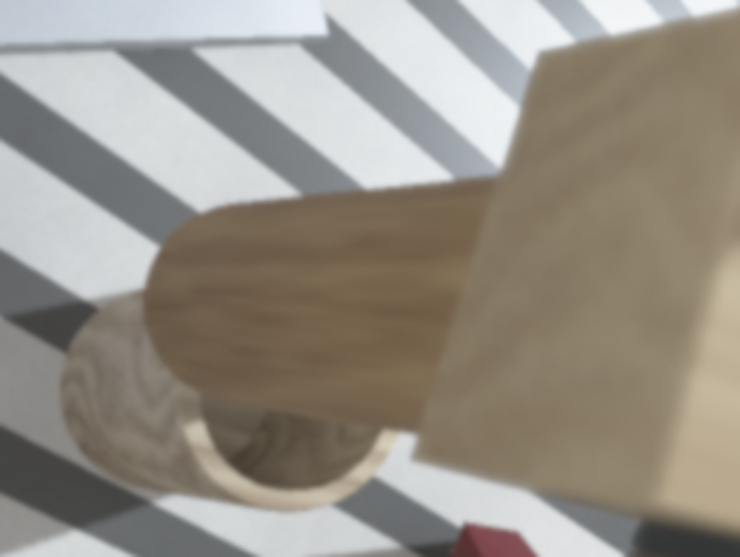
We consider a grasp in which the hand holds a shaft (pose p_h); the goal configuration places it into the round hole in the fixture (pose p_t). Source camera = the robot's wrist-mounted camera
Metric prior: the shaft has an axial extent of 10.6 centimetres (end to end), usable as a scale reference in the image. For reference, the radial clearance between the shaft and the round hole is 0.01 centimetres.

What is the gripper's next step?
Swing the shaft's tail end 2° up in the image and 4° farther from the camera, pivoting on its leading end. Shift the shaft 11.5 mm down in the image and 7.8 mm farther from the camera. Then push it straight in.
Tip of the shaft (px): (254, 303)
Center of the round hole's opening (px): (302, 393)
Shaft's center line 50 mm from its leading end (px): (462, 310)
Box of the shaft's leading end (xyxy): [142, 201, 353, 404]
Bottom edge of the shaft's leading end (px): (251, 404)
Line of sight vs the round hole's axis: 27°
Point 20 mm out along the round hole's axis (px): (384, 397)
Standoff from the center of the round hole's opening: 3.0 mm
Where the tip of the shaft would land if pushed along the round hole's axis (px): (243, 304)
